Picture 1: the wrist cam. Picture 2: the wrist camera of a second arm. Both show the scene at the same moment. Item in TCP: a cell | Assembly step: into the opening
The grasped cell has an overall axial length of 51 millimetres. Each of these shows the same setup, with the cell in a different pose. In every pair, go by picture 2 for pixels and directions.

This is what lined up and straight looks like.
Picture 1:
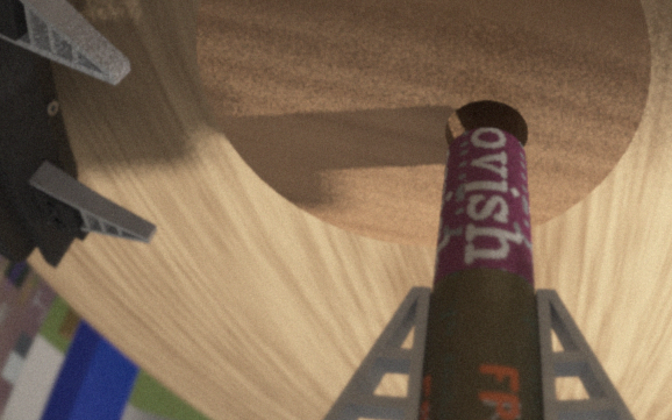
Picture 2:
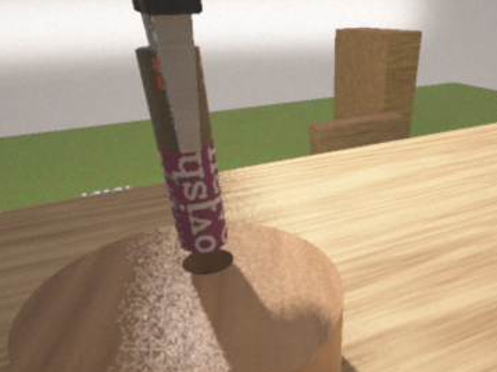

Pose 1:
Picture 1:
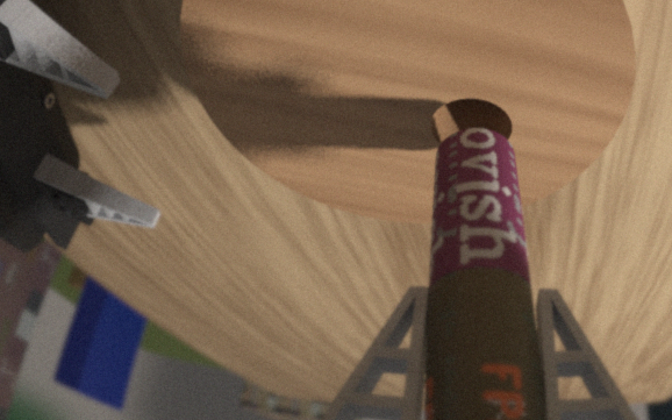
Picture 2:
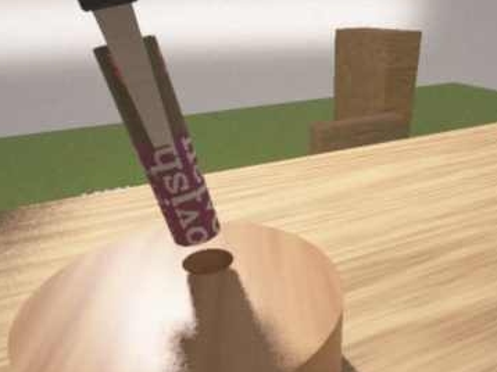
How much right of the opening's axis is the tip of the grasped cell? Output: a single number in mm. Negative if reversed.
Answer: -1.4

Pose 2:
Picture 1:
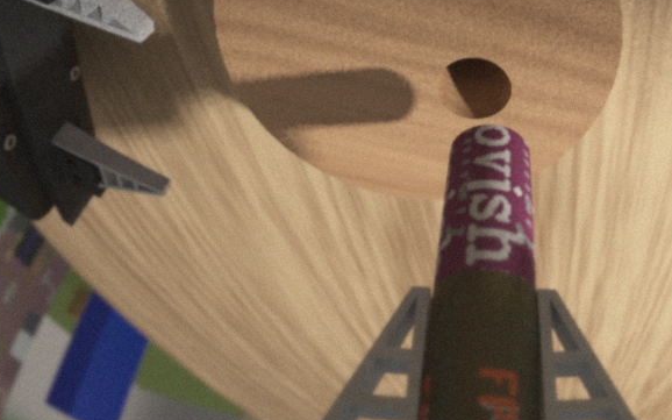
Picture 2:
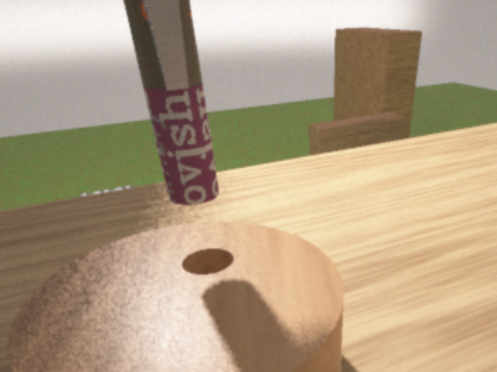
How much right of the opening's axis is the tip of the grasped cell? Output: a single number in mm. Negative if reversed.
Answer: -0.3

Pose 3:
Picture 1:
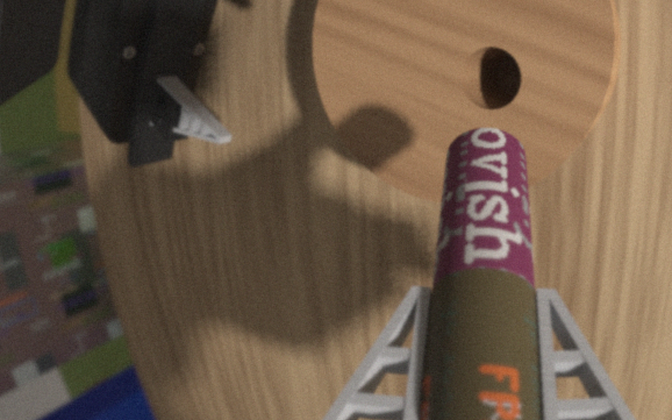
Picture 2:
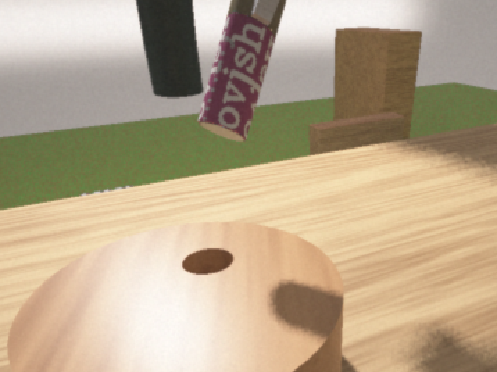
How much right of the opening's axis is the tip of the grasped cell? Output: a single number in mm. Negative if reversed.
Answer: 10.1

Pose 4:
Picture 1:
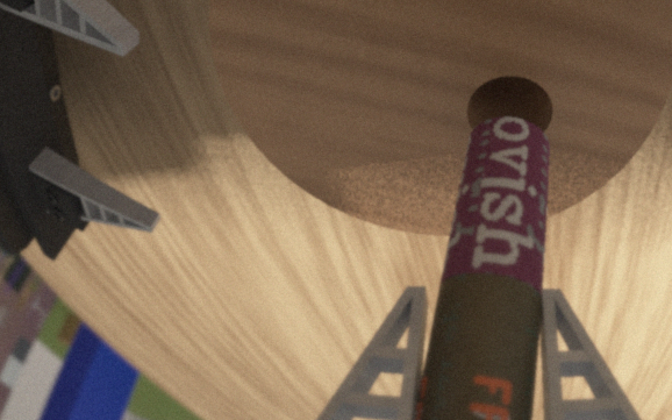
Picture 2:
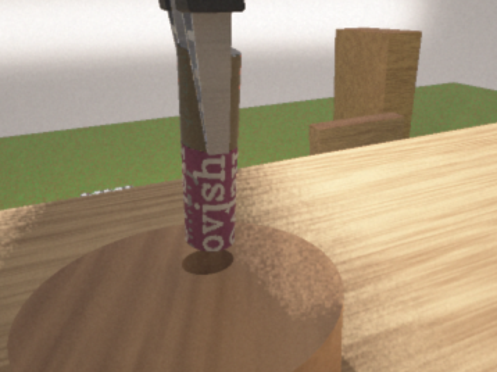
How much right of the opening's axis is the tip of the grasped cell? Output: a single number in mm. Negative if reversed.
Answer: 1.8

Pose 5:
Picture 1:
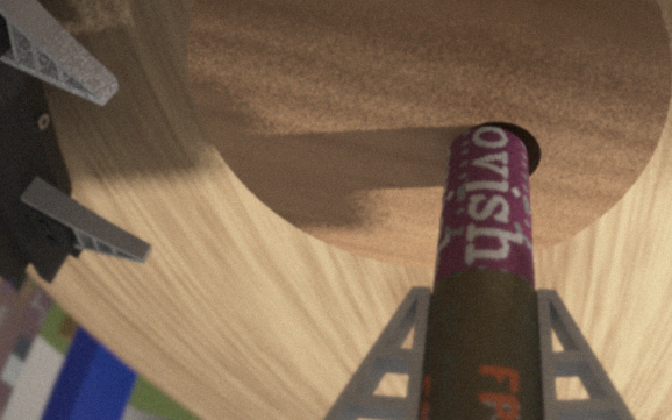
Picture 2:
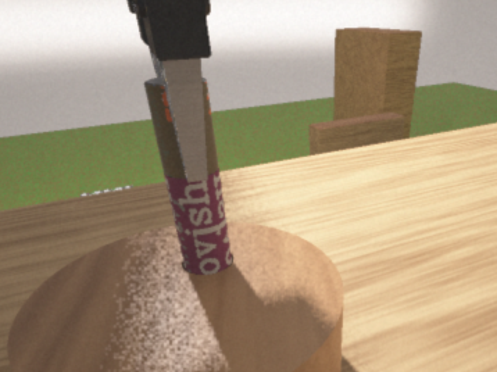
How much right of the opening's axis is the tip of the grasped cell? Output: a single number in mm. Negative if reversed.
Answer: 0.0
